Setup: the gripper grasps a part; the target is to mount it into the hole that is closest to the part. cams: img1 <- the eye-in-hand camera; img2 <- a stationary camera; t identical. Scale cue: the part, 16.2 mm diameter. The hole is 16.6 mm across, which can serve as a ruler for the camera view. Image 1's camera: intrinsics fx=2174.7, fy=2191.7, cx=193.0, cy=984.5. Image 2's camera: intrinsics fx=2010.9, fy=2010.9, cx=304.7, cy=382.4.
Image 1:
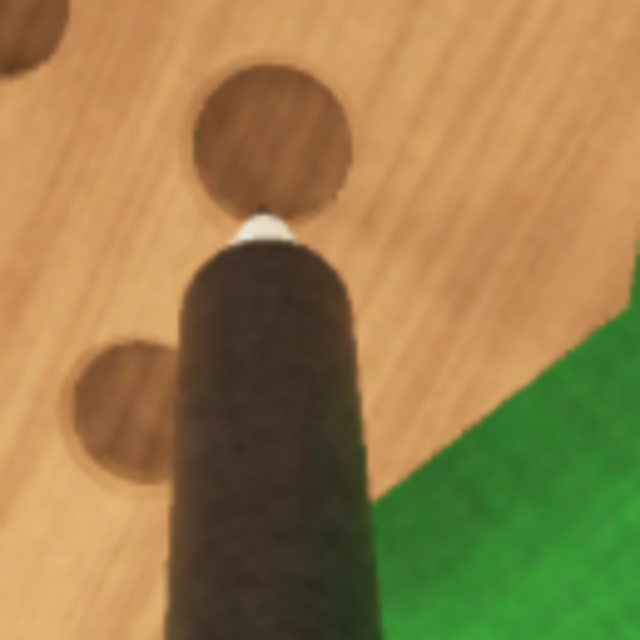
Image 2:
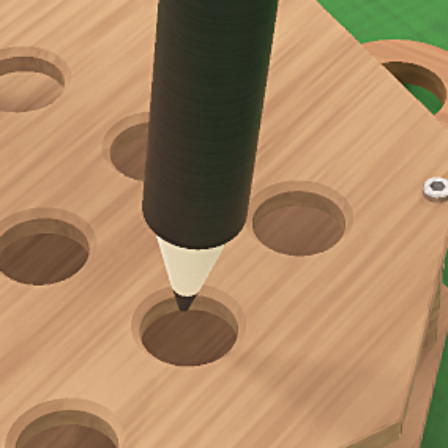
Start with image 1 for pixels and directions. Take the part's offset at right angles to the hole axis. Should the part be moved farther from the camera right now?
No

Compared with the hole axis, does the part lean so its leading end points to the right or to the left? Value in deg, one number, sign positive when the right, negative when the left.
-8

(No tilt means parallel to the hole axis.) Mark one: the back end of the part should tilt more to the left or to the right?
left

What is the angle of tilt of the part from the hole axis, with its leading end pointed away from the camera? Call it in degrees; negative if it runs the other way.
-3

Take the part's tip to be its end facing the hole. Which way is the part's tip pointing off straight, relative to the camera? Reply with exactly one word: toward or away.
toward

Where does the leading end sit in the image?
(263, 214)

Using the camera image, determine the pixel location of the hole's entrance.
(271, 152)

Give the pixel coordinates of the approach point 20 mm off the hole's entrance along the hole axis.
(249, 211)

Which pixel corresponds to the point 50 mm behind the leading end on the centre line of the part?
(269, 453)

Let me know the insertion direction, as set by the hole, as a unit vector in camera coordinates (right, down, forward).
[0.13, -0.58, 0.80]

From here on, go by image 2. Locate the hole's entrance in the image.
(188, 324)

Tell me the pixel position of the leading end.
(183, 307)

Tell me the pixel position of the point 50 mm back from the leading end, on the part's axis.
(207, 96)

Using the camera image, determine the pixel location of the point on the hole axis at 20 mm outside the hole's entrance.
(185, 238)

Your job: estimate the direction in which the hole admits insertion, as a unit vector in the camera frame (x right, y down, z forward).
[-0.02, 0.67, 0.75]

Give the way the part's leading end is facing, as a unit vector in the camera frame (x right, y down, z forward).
[-0.12, 0.58, 0.81]

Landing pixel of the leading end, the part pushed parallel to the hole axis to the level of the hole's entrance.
(184, 341)

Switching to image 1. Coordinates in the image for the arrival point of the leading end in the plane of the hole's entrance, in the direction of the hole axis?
(271, 191)
